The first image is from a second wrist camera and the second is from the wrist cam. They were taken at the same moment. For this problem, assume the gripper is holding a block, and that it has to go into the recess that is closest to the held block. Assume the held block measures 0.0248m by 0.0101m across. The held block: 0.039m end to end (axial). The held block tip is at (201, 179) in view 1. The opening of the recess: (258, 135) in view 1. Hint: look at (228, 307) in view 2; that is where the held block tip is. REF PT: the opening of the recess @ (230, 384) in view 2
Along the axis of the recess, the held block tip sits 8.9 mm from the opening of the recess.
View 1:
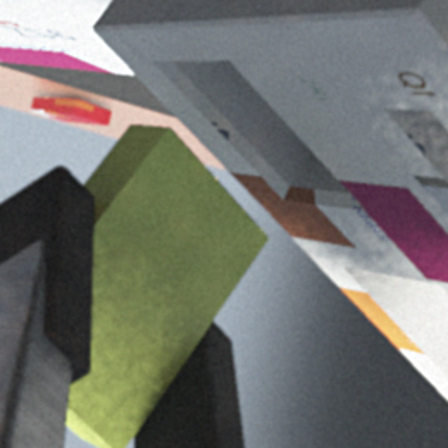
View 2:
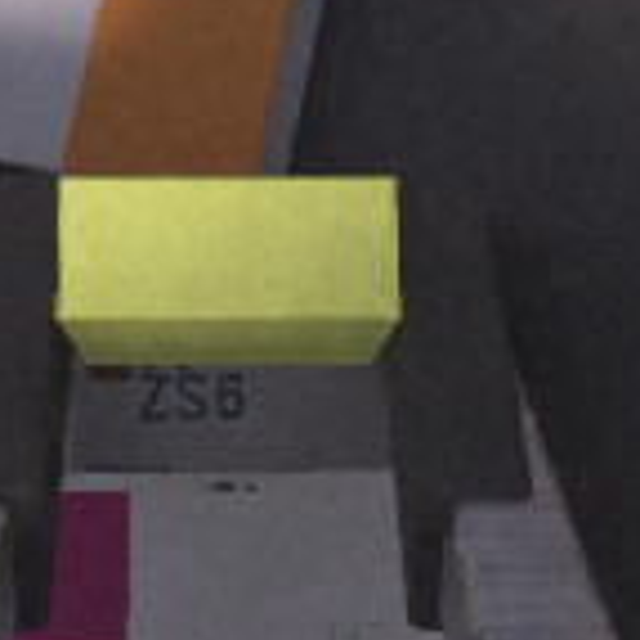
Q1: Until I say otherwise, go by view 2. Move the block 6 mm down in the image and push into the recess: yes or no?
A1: No. Tilt the block's tail end 2 deg left, pivoting on its tip. Then make that move, and push it straight in.
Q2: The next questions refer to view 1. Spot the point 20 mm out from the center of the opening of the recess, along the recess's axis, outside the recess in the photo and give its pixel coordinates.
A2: (185, 246)
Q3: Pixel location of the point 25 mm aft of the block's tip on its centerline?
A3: (101, 315)
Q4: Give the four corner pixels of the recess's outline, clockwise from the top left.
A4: (165, 68), (228, 68), (352, 203), (284, 194)
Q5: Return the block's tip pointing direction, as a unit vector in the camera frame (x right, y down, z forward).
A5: [0.59, -0.72, 0.38]
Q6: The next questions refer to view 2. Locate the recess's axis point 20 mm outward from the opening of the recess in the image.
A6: (221, 367)
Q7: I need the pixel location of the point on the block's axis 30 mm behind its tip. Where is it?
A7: (228, 261)
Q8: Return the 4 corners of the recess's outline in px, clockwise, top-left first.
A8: (70, 301), (390, 298), (395, 471), (67, 472)
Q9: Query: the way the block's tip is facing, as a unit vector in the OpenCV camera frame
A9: [0.00, 0.34, 0.94]
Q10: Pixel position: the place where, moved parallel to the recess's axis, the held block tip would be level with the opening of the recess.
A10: (232, 317)
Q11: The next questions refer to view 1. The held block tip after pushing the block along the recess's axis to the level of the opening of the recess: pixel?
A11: (232, 133)
